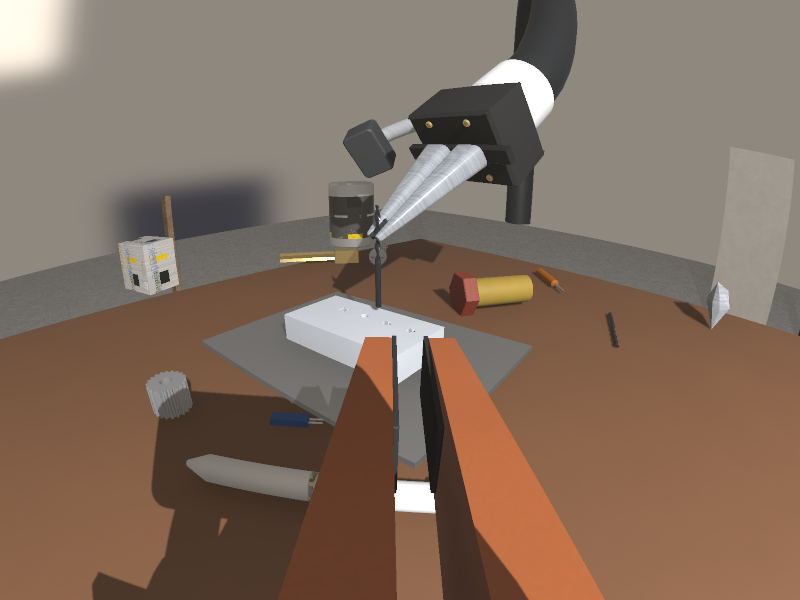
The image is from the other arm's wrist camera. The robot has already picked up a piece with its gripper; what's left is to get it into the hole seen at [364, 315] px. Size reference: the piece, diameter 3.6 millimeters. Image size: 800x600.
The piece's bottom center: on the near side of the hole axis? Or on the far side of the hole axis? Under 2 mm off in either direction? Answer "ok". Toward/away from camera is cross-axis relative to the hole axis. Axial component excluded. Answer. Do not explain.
far side
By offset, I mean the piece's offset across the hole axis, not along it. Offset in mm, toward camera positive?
-6.0 mm
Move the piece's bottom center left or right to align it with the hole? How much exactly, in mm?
8.8 mm left
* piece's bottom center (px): (378, 306)
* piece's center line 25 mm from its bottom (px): (377, 268)
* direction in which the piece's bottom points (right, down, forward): [0.00, 0.94, 0.33]
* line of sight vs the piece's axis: 69°
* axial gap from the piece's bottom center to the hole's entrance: 3.6 mm
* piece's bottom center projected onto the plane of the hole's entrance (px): (378, 312)
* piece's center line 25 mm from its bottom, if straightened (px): (378, 268)
